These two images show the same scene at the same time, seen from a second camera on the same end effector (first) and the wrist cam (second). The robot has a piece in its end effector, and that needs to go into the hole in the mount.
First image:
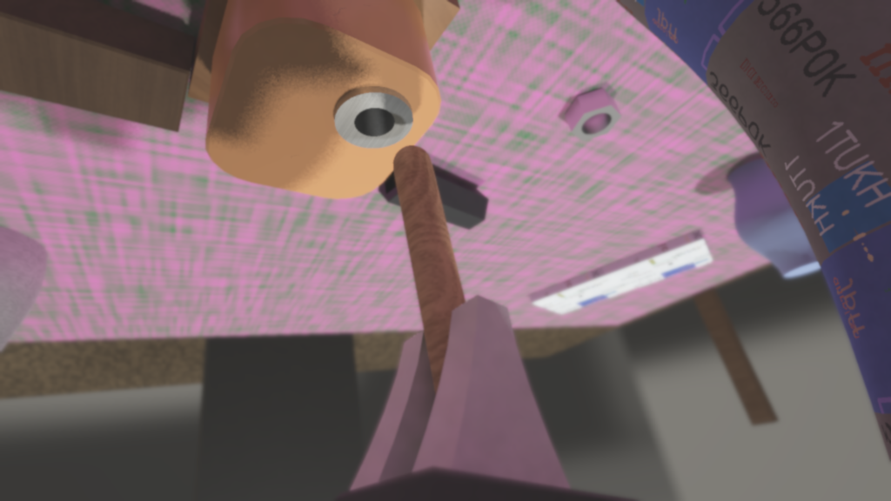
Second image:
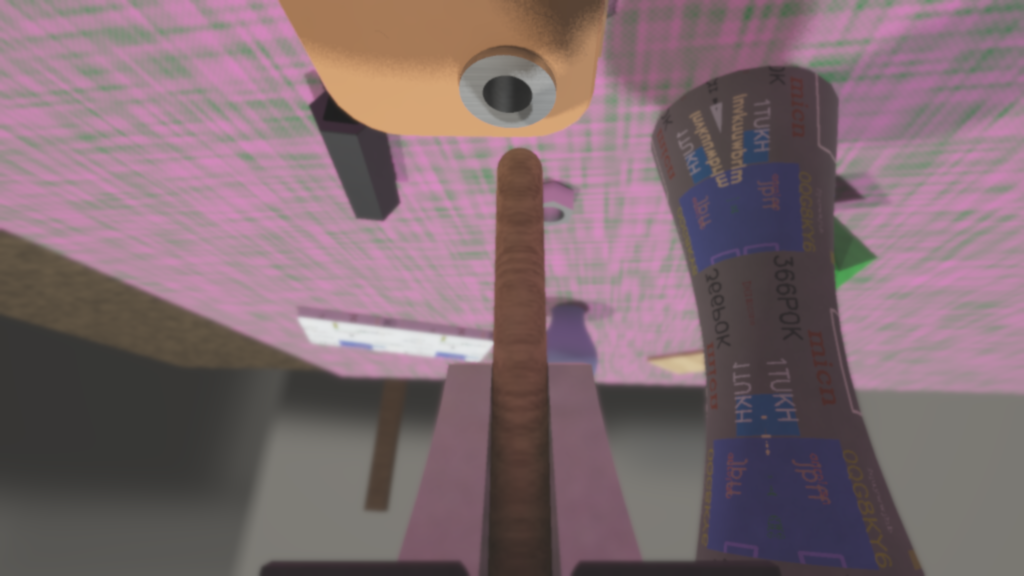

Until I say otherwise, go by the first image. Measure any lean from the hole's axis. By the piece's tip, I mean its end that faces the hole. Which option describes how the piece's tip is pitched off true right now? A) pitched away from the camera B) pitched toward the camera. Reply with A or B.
A
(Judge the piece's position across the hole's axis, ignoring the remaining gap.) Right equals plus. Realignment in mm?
-6.4 mm
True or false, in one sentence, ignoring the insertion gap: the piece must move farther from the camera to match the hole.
False, it must not move farther from the camera.
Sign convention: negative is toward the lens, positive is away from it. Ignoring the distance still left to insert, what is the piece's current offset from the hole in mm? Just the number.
1.8
